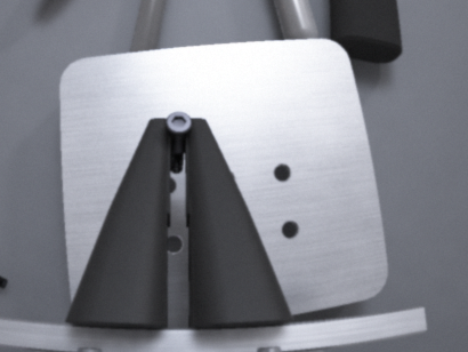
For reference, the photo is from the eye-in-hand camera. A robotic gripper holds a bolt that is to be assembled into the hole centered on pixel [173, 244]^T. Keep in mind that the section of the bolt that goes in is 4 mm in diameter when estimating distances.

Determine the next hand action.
Tilt the bolt's upper end 15° down in the image, pivoting on its tip. Shift the bolt 0.8 mm left and 21.5 mm down in the image. Then guide it straight in.
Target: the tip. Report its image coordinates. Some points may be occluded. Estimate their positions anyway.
(176,168)
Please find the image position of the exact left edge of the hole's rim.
(164,244)
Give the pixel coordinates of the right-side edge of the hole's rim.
(182,244)
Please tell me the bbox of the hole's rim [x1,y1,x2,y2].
[164, 235, 182, 252]
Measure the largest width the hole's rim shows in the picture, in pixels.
18 px
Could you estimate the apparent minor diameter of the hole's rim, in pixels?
17 px
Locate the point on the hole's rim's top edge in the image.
(173,235)
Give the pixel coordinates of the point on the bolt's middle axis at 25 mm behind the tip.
(179,121)
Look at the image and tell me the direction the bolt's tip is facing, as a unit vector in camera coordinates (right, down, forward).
[-0.02, 0.50, 0.87]
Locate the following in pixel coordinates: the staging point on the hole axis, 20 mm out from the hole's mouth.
(173,243)
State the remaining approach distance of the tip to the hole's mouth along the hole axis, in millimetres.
Hard to tell from nearly end-on: roughly 3 to 17 mm. A look from the side would help.
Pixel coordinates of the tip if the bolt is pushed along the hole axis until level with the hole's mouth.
(176,175)
